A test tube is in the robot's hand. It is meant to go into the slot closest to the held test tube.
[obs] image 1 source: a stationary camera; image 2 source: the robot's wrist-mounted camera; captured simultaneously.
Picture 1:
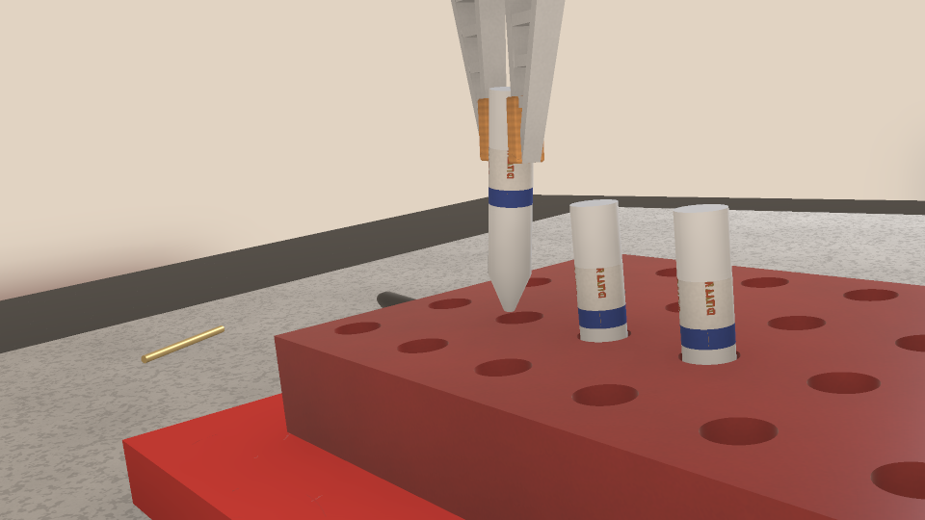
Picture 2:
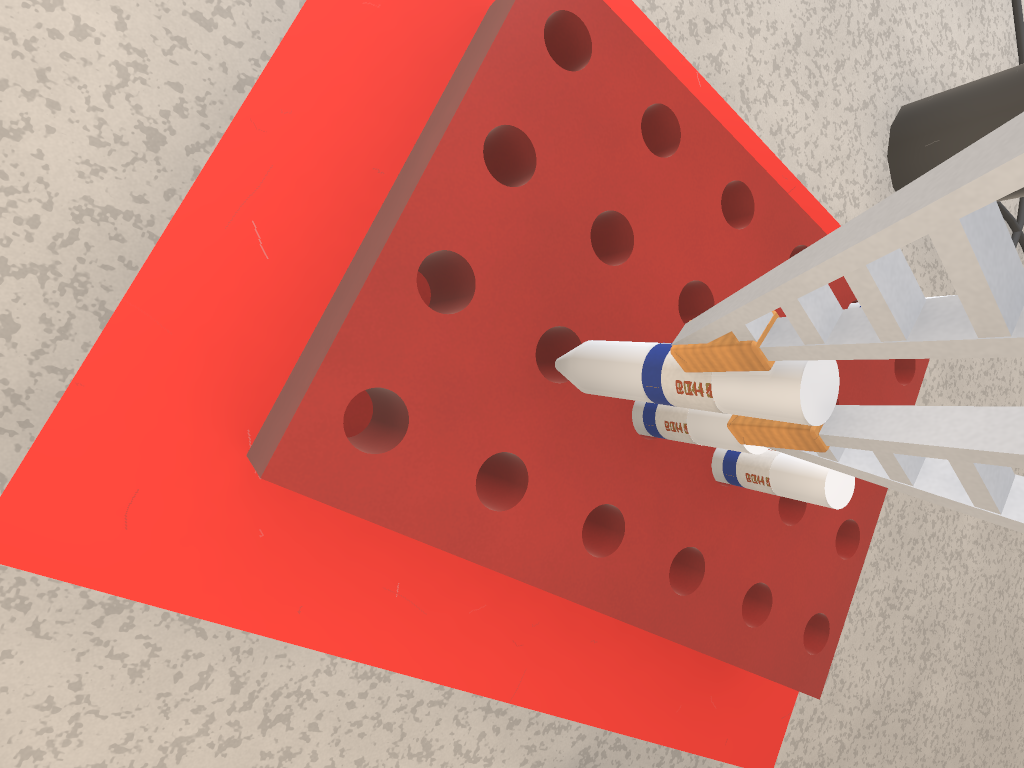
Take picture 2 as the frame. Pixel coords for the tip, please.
(559, 364)

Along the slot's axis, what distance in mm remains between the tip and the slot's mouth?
3 mm

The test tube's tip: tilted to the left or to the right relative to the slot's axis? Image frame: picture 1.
left

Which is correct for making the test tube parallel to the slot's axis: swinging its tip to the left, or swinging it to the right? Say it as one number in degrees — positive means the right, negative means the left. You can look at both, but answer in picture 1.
6

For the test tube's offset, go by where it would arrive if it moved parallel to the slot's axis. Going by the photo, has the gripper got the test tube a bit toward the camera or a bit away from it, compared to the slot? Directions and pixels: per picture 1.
A bit toward the camera, 1 mm.

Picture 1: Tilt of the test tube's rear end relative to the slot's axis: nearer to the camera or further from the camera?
nearer

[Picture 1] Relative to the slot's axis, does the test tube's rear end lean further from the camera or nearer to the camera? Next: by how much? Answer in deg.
5° nearer

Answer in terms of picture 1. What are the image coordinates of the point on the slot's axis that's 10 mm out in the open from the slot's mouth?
(516, 284)

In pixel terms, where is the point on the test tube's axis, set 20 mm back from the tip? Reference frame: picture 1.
(510, 244)

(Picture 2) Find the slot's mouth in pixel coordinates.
(560, 354)

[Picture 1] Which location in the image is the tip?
(509, 310)

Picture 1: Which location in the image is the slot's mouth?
(519, 317)

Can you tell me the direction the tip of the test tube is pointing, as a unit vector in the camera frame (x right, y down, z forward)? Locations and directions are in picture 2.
[-0.59, -0.09, 0.80]

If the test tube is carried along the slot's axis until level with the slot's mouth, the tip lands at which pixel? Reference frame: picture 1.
(510, 319)

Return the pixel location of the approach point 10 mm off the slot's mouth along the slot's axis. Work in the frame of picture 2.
(583, 354)

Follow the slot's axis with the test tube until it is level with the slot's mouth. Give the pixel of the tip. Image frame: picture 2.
(553, 364)
